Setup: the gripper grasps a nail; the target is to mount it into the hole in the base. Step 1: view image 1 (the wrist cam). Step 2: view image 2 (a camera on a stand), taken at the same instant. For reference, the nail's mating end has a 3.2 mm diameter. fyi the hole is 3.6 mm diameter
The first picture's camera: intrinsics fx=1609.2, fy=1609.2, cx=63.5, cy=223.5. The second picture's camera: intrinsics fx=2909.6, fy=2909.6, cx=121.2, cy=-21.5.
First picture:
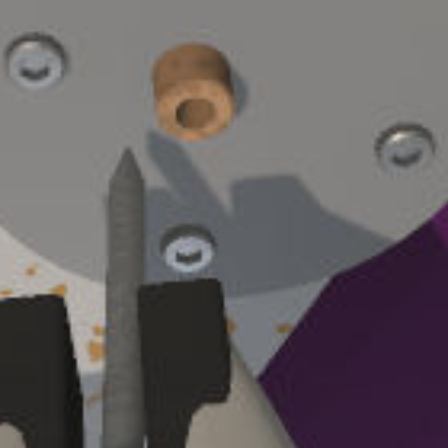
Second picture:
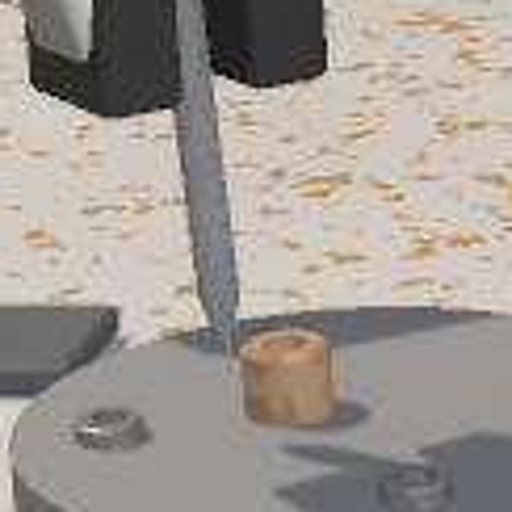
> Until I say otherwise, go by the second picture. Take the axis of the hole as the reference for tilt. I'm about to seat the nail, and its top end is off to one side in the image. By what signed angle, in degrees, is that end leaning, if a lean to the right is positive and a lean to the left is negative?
-3°
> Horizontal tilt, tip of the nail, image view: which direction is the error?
Right
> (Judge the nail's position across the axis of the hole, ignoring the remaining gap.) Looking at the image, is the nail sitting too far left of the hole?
Yes
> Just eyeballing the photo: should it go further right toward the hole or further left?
It should go further right.
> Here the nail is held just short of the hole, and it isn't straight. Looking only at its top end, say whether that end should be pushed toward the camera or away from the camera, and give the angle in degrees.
Away from the camera, 2°
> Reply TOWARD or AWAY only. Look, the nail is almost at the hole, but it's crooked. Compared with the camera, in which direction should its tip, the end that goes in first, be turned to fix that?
TOWARD
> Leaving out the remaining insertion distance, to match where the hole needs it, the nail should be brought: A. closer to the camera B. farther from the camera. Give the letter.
B
